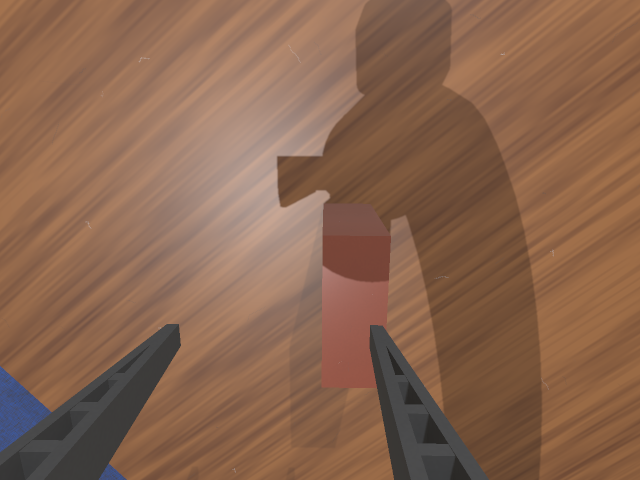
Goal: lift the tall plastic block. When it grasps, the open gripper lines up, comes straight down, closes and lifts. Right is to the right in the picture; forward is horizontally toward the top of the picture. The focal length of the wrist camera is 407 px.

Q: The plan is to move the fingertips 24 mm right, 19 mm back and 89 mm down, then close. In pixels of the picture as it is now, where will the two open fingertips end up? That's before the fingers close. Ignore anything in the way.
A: [293, 284] and [397, 284]

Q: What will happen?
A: It's held firmly, and lifts cleanly.
